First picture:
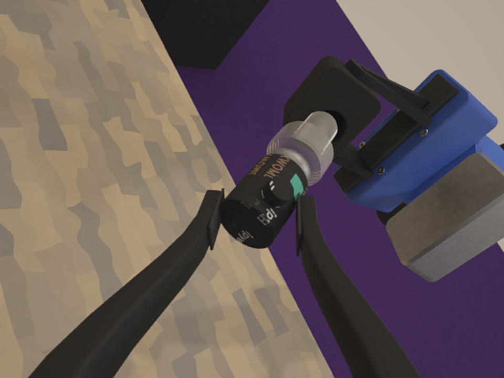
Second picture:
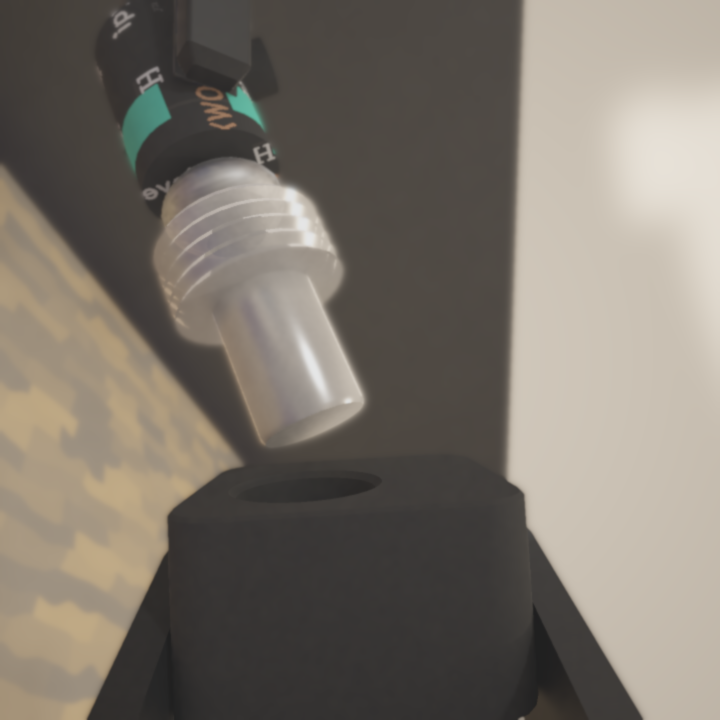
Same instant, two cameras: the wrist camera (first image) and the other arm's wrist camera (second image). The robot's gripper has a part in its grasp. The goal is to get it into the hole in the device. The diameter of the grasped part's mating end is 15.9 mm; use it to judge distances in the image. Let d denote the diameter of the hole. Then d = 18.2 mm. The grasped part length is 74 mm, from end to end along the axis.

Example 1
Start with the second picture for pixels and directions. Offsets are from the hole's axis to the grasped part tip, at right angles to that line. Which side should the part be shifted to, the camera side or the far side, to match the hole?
The camera side, 5 mm.
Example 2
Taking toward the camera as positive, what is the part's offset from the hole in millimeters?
-5 mm
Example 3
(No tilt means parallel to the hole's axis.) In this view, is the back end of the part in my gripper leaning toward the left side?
Yes
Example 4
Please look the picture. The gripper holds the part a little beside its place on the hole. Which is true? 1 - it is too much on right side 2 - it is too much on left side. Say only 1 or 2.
1
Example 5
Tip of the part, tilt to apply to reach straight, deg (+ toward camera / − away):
-17°
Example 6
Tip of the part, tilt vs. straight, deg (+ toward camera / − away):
17°
